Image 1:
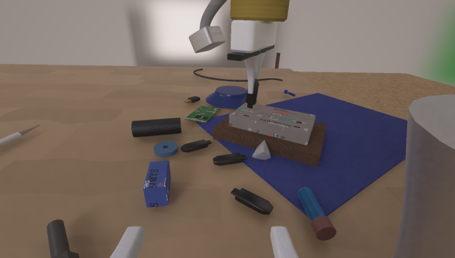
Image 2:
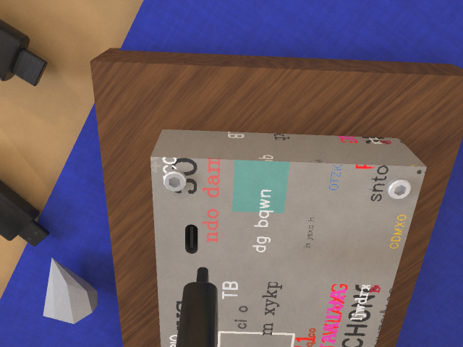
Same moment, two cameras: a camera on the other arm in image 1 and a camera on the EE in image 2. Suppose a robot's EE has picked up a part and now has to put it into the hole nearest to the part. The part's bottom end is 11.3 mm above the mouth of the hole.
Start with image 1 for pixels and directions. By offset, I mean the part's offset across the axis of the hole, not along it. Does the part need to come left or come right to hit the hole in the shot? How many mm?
Left, 4 mm

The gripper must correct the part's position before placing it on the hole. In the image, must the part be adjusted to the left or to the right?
To the left

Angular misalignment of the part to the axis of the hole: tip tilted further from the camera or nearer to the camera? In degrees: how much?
Further, 1°

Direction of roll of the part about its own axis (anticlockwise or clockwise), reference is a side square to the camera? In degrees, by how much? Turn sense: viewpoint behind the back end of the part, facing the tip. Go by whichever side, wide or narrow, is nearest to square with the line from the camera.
Hard to tell from this view: somewhere between 57° clockwise and 21° anticlockwise. A closer look or another angle would help.

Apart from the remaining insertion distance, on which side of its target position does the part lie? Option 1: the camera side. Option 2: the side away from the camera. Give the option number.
2

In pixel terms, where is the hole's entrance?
x=246, y=115

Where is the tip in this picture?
x=249, y=107

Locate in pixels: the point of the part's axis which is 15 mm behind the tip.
x=251, y=97

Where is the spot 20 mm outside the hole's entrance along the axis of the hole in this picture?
x=247, y=102

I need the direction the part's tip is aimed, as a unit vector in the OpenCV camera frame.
[-0.10, 0.88, 0.47]

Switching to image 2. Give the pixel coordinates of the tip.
x=203, y=279

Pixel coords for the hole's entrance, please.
x=191, y=239

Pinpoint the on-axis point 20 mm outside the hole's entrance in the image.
x=183, y=296

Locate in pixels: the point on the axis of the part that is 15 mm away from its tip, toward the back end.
x=198, y=335

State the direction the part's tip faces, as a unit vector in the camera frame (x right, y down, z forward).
[0.00, -0.52, 0.86]

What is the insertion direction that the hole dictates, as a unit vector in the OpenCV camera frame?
[0.00, -0.45, 0.89]

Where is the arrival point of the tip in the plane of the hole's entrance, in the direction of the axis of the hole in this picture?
x=206, y=249

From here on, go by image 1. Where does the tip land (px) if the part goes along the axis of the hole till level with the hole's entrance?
x=249, y=115

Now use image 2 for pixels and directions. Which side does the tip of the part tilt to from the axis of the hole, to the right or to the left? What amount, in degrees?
Left, 1°

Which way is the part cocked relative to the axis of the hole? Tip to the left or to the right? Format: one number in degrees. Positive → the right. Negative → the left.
-1

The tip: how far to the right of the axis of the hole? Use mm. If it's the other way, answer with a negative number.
4

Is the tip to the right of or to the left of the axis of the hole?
Right

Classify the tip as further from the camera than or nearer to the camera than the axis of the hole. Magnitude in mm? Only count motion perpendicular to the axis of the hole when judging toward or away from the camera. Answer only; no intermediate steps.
Further, 3 mm
